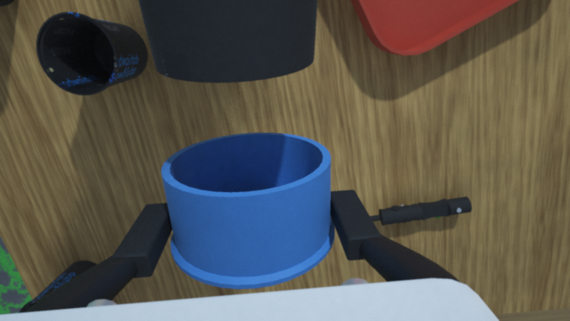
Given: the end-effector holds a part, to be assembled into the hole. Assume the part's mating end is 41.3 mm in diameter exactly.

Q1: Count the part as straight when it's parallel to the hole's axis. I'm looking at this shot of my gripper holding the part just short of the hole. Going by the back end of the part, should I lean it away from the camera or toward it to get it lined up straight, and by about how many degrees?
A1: Away from the camera, 8.0°
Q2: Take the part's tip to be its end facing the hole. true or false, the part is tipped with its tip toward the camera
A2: false
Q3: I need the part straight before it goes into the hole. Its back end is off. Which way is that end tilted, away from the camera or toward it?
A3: Toward the camera.
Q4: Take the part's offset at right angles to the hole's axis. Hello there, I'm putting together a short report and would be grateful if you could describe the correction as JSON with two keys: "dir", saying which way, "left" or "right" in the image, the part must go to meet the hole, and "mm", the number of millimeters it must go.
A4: {"dir": "right", "mm": 1}
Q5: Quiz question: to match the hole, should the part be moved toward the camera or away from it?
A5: Away from it
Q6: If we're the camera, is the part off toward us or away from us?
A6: toward us
